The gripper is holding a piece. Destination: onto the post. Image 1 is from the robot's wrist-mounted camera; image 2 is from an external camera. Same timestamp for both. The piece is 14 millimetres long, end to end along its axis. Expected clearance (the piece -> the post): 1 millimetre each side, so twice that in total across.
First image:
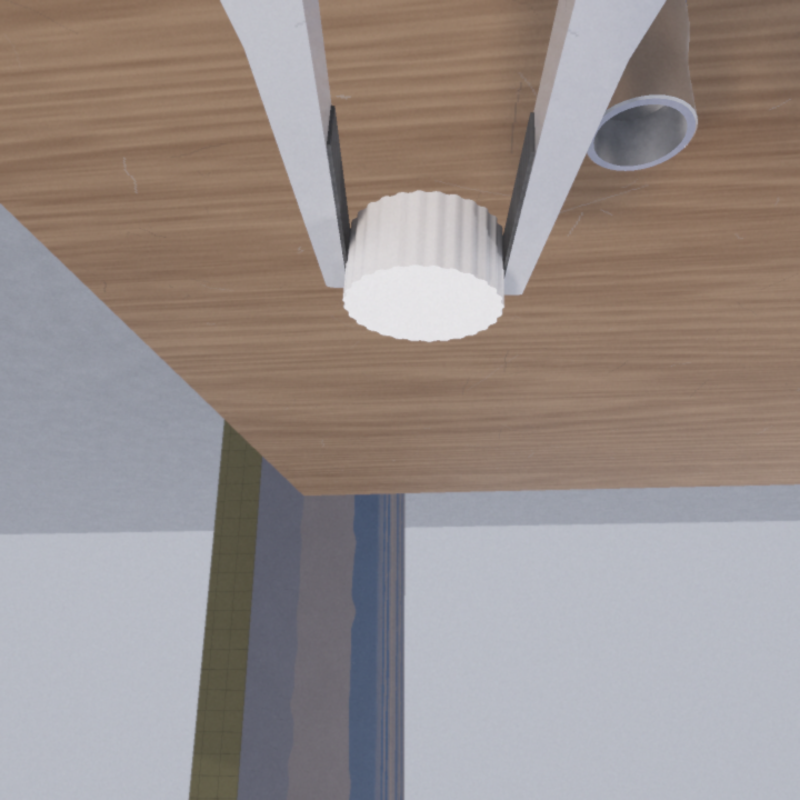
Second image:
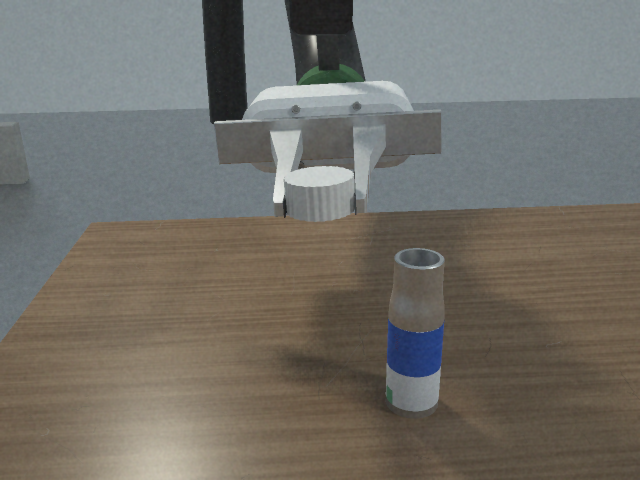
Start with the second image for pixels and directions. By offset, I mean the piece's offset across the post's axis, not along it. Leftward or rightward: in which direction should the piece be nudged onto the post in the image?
Rightward

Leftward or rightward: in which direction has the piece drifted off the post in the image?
Leftward

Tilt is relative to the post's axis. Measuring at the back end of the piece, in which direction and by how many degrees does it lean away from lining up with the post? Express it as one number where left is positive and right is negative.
+3°
